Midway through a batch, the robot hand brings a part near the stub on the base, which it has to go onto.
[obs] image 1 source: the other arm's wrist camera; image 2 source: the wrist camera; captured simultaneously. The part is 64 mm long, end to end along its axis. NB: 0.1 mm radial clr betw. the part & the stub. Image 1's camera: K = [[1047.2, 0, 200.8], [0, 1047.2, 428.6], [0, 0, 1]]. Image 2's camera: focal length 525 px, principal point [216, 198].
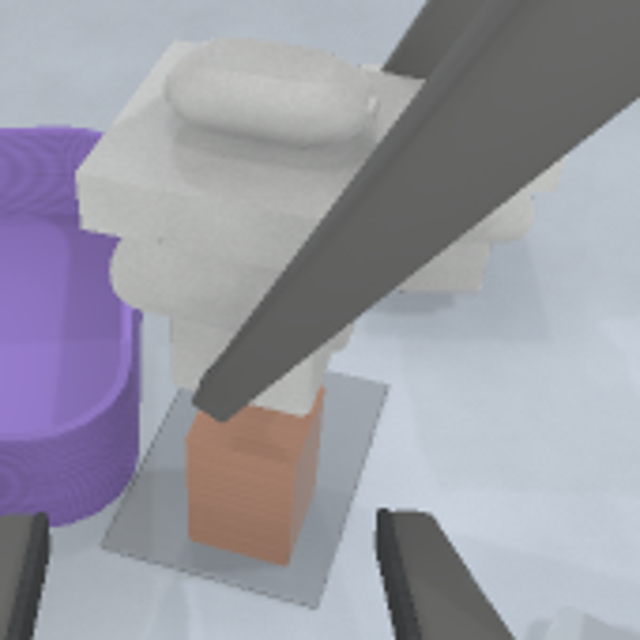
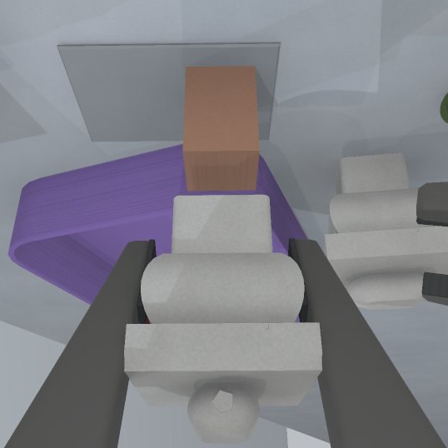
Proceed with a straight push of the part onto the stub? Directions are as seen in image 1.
Yes. It's lined up and straight, so push it straight on.
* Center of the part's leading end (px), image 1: [258, 354]
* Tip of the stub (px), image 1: [256, 412]
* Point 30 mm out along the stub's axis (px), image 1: [260, 306]
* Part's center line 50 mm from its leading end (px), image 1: [266, 139]
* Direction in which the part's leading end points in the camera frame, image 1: [0.02, 0.68, 0.74]
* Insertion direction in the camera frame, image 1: [0.02, 0.68, 0.74]
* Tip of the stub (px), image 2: [221, 171]
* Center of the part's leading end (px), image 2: [221, 217]
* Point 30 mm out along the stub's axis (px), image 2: [222, 254]
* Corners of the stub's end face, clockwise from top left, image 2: [182, 151], [259, 150], [255, 190], [187, 190]
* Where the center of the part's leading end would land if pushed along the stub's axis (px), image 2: [221, 171]
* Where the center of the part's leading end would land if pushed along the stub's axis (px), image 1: [256, 412]
